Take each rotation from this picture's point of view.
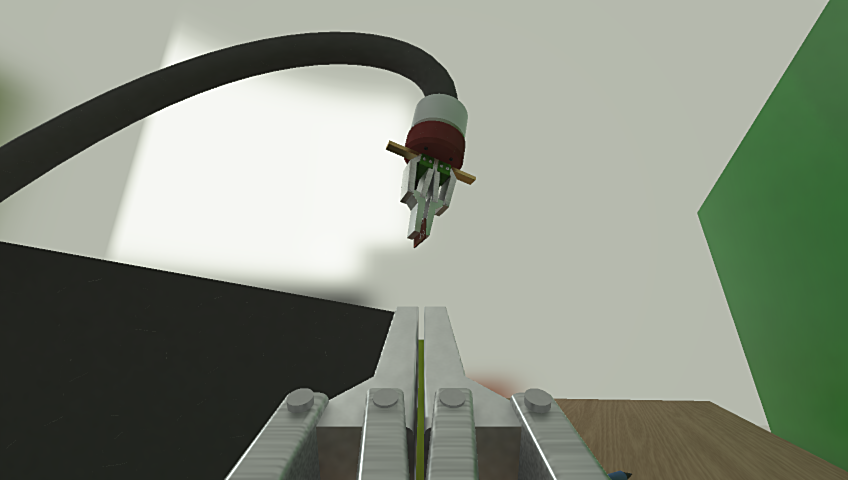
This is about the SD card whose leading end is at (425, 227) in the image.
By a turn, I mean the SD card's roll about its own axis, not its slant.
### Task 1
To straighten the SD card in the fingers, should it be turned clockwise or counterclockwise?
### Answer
Clockwise
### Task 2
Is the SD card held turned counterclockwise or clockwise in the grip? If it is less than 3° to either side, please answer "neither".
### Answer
Counterclockwise
